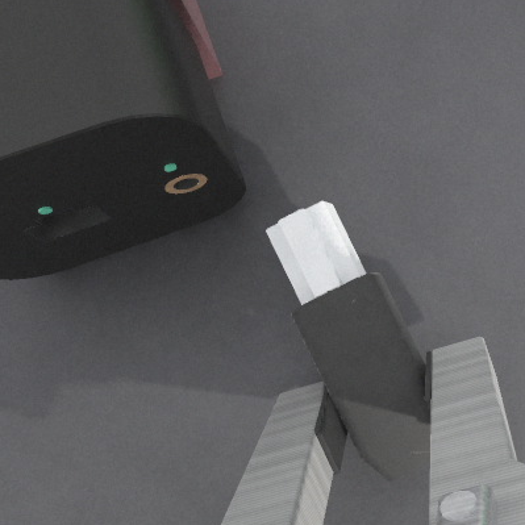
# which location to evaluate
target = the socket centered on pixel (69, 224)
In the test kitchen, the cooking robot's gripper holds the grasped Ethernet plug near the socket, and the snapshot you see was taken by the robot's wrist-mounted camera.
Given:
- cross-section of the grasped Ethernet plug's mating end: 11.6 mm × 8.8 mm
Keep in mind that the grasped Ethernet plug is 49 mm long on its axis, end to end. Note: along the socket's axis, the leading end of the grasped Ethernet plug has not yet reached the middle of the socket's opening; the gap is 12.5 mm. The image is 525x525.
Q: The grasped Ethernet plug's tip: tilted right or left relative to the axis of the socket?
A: left

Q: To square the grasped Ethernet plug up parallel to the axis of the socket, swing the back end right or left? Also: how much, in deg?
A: left, 7°

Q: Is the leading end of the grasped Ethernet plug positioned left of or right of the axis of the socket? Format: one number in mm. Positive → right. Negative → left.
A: 37.6

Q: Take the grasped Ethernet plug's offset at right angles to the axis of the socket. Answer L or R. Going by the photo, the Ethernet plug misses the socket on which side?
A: R

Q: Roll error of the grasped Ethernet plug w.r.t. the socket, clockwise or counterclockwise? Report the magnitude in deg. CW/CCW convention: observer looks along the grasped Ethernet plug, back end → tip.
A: counterclockwise, 11°

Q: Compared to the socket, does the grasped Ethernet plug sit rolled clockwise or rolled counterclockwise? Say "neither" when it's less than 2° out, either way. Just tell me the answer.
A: counterclockwise

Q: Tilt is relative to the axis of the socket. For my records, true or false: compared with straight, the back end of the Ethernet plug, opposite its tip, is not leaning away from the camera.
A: False

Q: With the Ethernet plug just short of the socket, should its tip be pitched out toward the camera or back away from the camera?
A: Back away from the camera
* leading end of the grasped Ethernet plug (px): [299, 216]
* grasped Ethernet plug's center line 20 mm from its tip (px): [348, 316]
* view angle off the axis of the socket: 67°
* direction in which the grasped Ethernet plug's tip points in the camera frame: [-0.44, -0.90, 0.00]
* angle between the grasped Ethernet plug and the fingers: 68°
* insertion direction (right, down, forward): [-0.36, -0.92, 0.17]
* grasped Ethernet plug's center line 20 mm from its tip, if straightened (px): [336, 318]
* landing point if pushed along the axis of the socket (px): [276, 154]
